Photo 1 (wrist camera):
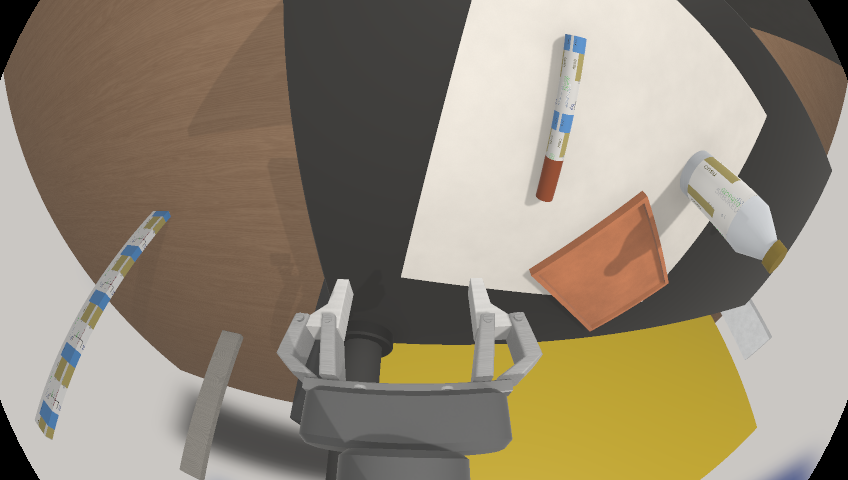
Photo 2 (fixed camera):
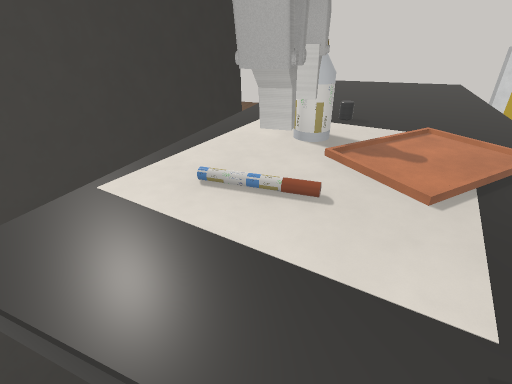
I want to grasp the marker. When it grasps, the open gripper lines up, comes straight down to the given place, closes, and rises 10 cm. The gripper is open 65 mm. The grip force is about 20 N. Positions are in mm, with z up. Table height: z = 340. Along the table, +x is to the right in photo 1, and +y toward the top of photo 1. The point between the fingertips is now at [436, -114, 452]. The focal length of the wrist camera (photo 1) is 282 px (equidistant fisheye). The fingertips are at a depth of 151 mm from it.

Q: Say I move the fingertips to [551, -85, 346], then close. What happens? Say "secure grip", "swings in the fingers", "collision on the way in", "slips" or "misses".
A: secure grip

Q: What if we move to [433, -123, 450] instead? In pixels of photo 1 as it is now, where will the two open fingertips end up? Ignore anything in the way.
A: [350, 293] and [462, 292]

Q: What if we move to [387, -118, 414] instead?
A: [295, 245] and [386, 244]
